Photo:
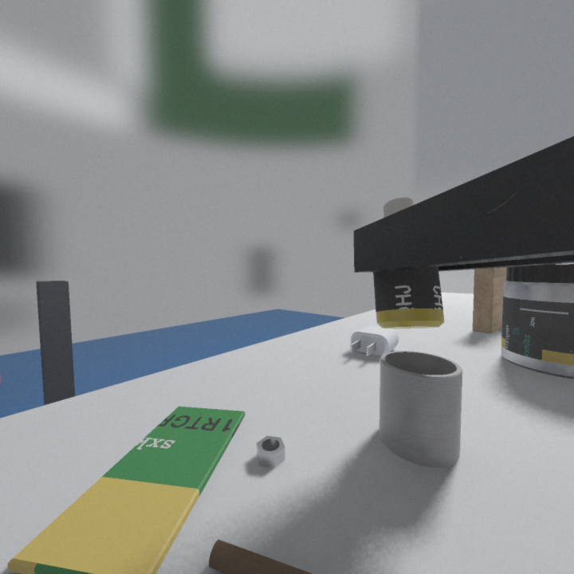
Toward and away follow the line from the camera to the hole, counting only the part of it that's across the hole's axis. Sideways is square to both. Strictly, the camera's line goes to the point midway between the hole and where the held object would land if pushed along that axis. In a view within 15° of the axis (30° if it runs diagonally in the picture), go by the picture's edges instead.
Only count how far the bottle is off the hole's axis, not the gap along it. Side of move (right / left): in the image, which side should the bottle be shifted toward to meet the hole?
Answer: Right

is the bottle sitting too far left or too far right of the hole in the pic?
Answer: too far left

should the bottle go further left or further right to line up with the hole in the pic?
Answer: further right

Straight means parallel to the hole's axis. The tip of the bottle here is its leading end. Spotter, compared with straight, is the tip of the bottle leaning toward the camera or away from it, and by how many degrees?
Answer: Toward the camera, 14°

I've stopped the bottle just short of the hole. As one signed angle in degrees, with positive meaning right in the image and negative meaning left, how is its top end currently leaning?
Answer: -6°

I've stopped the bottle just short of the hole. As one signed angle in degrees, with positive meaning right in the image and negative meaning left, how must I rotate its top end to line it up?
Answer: 6°

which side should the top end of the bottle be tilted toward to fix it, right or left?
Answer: right
